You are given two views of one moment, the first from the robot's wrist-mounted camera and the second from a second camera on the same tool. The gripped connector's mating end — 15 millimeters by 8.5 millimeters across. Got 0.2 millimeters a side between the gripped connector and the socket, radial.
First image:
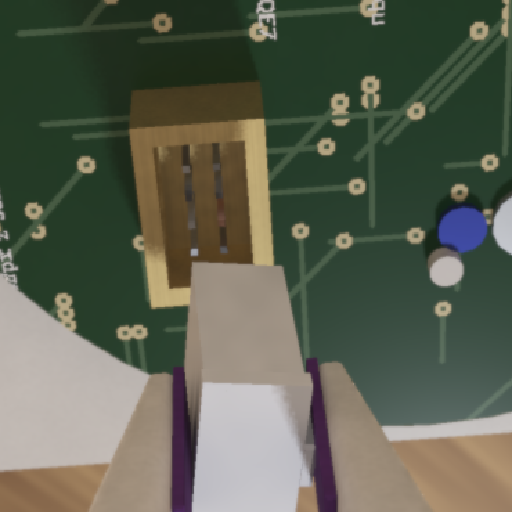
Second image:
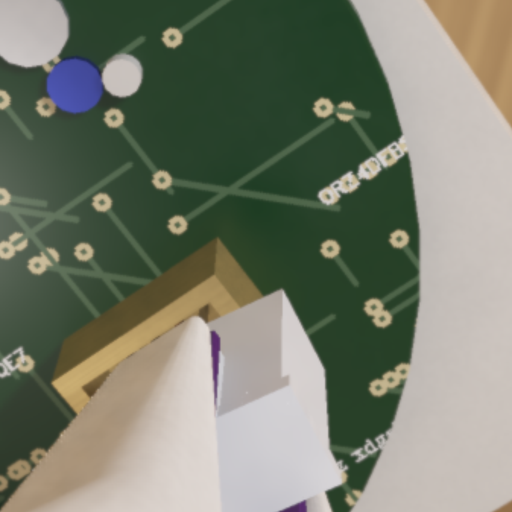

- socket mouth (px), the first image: (205,217)
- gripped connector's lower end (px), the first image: (230,331)
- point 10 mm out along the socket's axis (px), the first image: (206,264)
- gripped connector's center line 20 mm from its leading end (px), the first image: (246,451)
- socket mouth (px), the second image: (172,379)
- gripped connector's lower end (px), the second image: (227,362)
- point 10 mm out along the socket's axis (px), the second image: (165,428)
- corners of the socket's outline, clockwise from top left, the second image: (80,387), (209,302), (263,371), (136,453)
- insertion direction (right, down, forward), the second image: [-0.01, -0.34, 0.94]
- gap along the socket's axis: 9 mm
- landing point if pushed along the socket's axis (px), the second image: (229,322)
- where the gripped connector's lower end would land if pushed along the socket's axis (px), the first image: (228,287)
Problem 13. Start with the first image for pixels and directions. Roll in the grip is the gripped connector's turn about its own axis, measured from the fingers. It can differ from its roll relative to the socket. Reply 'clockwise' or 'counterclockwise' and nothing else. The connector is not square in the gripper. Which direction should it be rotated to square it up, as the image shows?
counterclockwise
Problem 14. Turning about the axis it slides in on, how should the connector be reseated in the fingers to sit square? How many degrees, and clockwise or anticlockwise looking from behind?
8 degrees anticlockwise
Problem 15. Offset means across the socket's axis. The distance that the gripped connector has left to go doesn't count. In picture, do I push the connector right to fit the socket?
No
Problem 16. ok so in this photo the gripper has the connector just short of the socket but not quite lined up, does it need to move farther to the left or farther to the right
farther to the left
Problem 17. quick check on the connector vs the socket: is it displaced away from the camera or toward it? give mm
away from the camera, 8 mm
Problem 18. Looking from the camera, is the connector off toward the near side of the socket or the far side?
Far side
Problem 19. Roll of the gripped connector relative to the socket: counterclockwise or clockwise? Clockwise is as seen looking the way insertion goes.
clockwise
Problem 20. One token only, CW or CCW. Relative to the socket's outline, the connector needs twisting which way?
CCW
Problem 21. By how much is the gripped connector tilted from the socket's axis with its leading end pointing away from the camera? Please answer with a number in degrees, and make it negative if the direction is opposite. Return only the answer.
-1
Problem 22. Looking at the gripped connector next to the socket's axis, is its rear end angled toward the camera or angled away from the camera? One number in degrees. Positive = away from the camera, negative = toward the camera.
1
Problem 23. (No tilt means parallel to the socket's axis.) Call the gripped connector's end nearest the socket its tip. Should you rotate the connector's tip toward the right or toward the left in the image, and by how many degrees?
Toward the right, 2°
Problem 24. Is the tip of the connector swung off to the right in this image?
No.
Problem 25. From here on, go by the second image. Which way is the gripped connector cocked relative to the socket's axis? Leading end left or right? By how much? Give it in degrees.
right, 1°
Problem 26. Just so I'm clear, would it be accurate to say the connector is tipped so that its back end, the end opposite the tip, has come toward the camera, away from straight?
Yes
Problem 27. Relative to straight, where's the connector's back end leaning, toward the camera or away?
It's leaning toward the camera.
